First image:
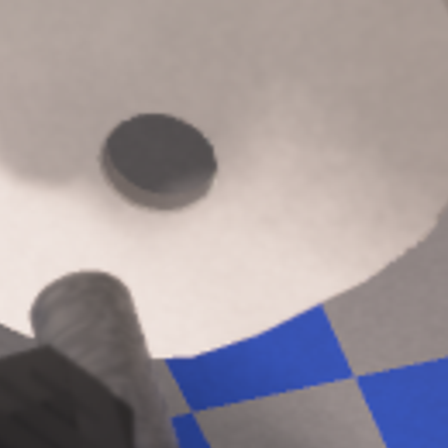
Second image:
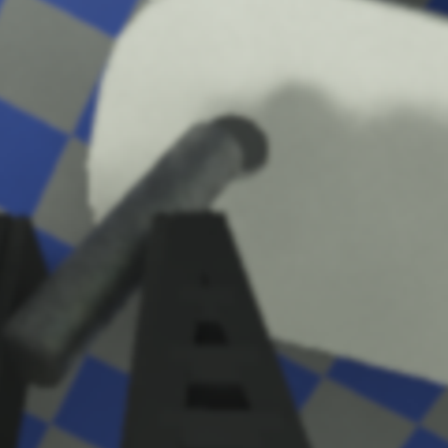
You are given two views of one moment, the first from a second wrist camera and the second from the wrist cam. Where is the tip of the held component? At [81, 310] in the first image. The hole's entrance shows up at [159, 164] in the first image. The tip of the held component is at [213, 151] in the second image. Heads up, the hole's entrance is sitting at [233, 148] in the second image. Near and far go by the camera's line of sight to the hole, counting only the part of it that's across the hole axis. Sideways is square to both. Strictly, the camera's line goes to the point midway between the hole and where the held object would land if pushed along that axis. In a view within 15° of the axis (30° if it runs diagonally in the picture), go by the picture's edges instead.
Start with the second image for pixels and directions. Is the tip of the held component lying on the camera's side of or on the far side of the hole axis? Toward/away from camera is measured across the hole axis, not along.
Camera's side
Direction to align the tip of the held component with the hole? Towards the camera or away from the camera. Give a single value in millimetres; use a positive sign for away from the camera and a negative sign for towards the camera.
+4
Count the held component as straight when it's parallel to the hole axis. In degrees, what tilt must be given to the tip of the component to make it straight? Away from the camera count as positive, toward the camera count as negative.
+18°
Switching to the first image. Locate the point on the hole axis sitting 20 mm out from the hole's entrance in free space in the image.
[105, 373]
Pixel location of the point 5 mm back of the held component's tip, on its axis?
[97, 367]
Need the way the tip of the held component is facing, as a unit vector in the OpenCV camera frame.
[-0.20, -0.75, 0.63]
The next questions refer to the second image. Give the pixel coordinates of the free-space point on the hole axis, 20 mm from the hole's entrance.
[190, 245]
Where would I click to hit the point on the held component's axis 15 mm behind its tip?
[126, 247]
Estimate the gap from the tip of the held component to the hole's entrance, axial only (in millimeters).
11
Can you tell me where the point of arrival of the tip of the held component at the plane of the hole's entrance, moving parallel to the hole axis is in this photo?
[234, 105]
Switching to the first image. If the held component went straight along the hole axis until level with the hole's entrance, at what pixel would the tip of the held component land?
[110, 205]
